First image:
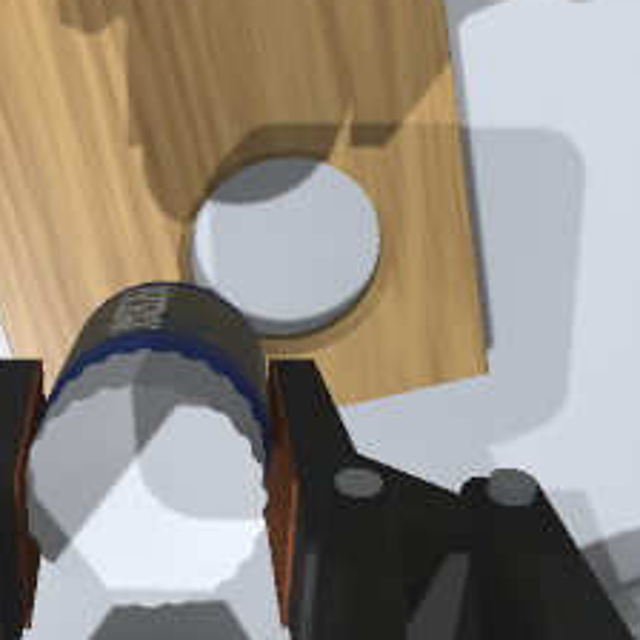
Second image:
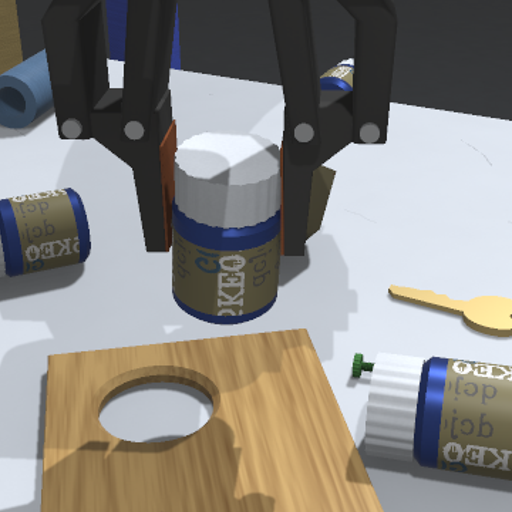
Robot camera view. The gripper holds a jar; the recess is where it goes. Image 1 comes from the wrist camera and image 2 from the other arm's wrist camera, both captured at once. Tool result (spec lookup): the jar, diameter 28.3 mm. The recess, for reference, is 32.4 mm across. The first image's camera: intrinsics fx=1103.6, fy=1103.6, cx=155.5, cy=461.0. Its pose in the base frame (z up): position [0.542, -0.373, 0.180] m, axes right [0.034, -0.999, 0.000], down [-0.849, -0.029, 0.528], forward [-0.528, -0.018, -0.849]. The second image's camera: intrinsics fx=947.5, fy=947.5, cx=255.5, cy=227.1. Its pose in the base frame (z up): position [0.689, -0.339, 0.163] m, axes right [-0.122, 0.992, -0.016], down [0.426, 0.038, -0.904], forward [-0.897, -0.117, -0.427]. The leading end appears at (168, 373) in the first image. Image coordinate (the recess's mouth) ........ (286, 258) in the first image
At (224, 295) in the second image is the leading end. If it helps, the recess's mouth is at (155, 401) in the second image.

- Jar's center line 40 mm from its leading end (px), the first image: (145, 488)
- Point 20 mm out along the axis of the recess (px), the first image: (299, 307)
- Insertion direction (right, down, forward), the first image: [0.00, -0.53, 0.85]
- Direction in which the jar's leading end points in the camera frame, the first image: [0.08, -0.39, 0.92]
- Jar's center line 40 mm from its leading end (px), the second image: (229, 167)
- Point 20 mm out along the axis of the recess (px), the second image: (151, 340)
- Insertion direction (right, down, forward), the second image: [0.02, 0.90, 0.43]
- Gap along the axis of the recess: 31.8 mm
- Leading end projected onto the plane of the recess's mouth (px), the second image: (228, 393)
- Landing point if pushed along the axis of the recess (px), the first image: (167, 286)
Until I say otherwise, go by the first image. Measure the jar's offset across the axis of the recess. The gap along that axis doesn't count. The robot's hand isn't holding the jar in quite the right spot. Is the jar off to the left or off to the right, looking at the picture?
It's off to the left.
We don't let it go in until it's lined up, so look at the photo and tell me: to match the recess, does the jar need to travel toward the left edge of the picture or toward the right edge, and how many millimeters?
Toward the right edge, 20.4 mm
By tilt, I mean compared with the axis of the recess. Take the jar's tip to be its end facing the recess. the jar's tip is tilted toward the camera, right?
no
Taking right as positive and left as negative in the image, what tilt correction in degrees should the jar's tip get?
-2.9°
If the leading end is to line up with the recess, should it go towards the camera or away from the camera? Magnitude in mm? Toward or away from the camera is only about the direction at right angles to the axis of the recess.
Towards, 1.8 mm
